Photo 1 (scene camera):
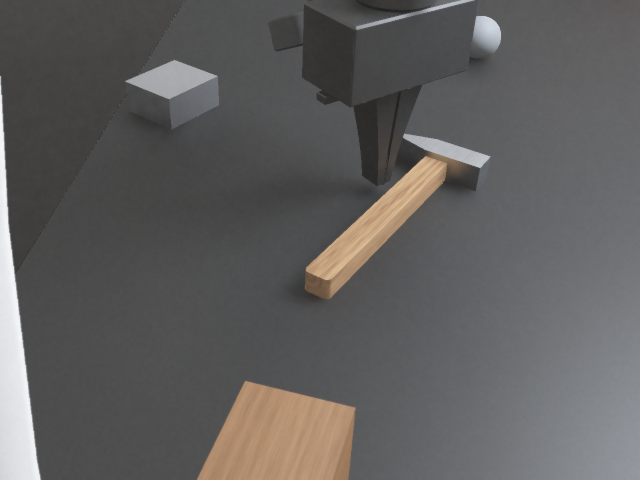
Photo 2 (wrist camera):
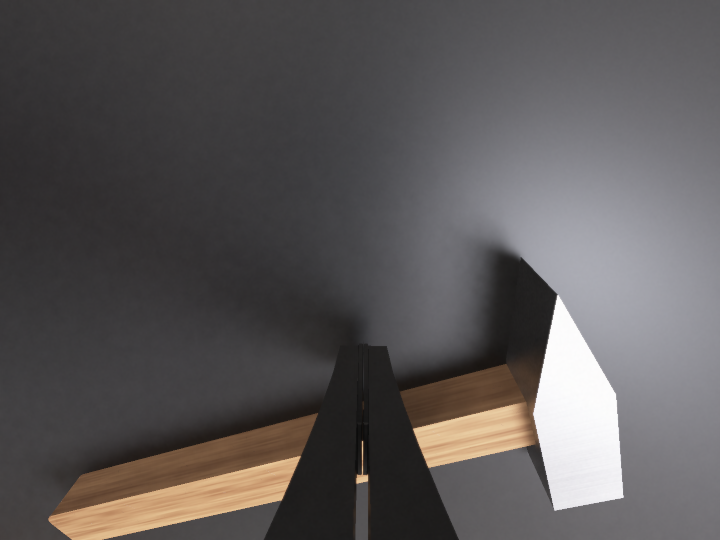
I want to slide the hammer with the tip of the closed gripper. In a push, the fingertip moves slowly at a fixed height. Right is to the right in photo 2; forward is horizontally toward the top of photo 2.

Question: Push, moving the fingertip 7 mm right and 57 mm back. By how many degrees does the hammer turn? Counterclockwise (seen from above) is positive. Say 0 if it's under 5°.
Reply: 38
